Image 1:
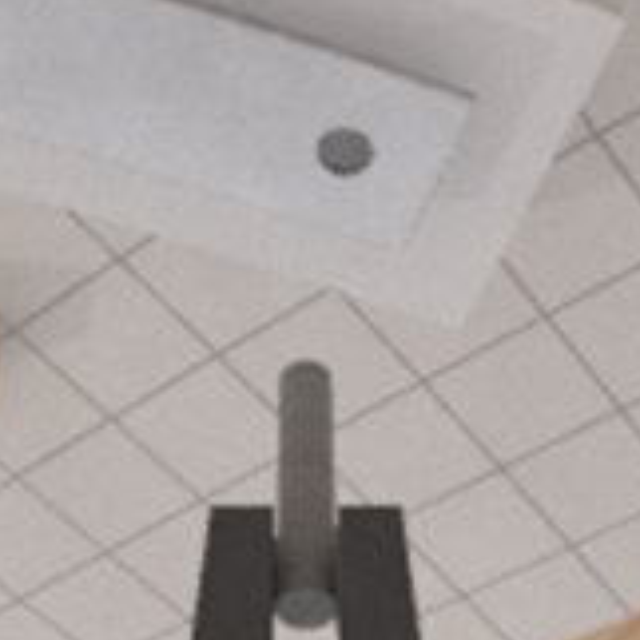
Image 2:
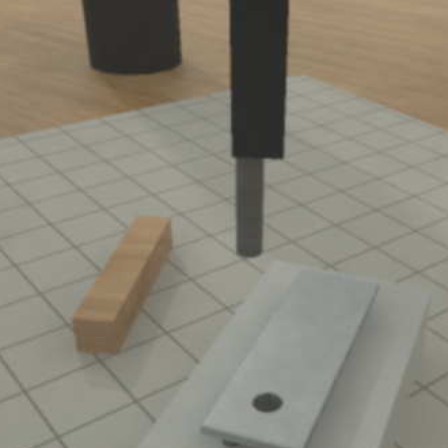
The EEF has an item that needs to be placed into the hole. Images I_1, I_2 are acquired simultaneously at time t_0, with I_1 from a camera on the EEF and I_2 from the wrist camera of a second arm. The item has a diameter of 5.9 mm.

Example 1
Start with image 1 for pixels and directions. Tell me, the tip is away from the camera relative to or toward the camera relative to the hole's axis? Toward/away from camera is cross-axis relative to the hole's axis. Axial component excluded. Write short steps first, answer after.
Image 1: tip at (305, 380), hole at (344, 154)
Image 2: tip at (249, 250), hole at (267, 401)
Let g be the gap along the axis, d the offset away from image 1's camera, and s the offset to the right in image 1
s ≈ -2.7 mm
In image 1 it looks 25.0 mm out along the axis: 0.52 g + 0.85 d + 0.01 s = 25.0
In image 2 it looks 32.9 mm out along the axis: 0.75 g + 0.05 d - 0.66 s = 32.9
Solving: g = 41.2 mm, d = 4.2 mm
Answer: Away
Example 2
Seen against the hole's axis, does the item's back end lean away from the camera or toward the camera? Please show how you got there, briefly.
If it were straight, the item would be seen about 40° from end-on
It's seen about 39° from end-on
Its back end leans 40 - 39 = 1° toward the camera, so its tip points away from the camera
Answer: Toward
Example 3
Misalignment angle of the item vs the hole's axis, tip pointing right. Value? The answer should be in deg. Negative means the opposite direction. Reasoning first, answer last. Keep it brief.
Tip at (305, 380)
30 mm back along its center line: (305, 580)
If it were straight, that would be at (288, 584)
The difference has a component of 16.6 px right
At about 10.54 px/mm, that's 16.6 / 10.54 = 1.6 mm
Its back end leans asin(1.6 / 30) = 3° that way, so its tip points left
Answer: -3
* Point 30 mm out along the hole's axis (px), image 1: (336, 291)
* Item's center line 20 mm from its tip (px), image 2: (249, 169)
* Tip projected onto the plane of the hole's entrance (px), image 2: (252, 393)
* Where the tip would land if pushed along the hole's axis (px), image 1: (322, 178)
